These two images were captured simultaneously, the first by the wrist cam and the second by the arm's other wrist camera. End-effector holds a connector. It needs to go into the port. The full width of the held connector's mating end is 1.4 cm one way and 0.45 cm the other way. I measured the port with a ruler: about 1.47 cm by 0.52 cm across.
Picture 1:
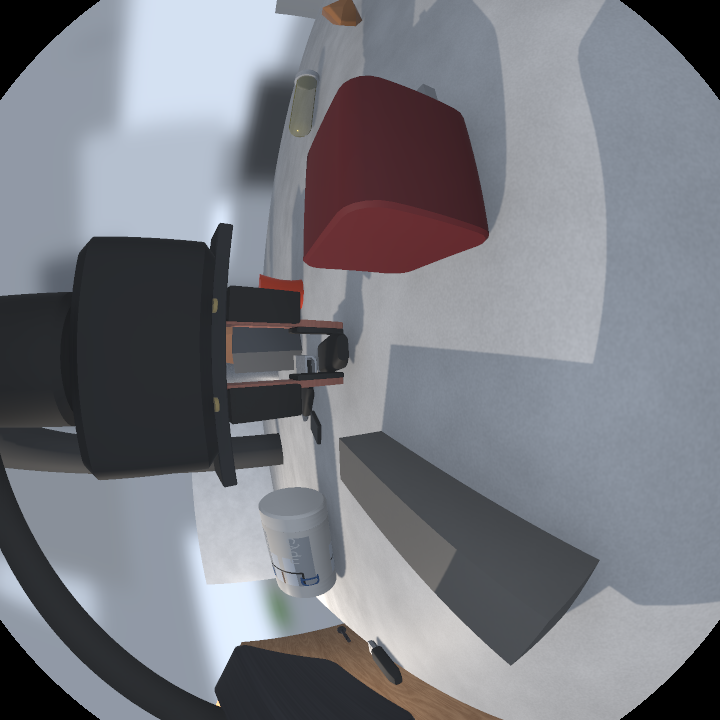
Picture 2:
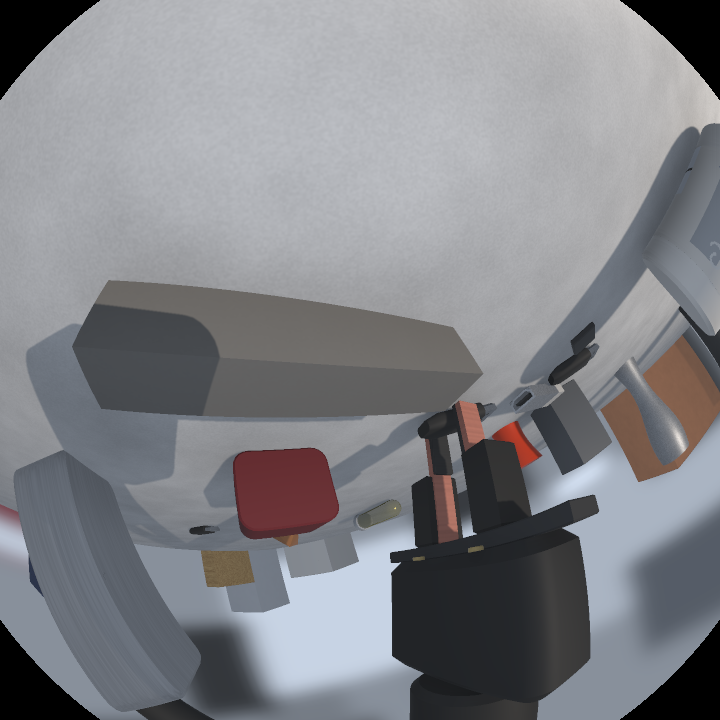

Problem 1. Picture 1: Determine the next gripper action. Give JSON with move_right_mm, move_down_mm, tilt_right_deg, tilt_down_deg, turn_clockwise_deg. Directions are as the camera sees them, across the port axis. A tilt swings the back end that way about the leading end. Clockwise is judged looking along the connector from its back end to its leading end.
{"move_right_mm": 0.4, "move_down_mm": 6.0, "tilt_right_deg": 1, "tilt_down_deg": 9, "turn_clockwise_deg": -2}
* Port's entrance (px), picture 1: [311, 368]
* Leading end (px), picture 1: [321, 360]
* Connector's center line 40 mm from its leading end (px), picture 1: [342, 347]
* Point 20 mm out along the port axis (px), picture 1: [318, 370]
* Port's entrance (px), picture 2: [521, 400]
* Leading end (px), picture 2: [488, 411]
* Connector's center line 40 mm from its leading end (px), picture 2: [423, 429]
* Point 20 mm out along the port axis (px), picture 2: [503, 403]
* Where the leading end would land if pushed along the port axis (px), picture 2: [515, 406]
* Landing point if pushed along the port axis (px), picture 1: [310, 359]
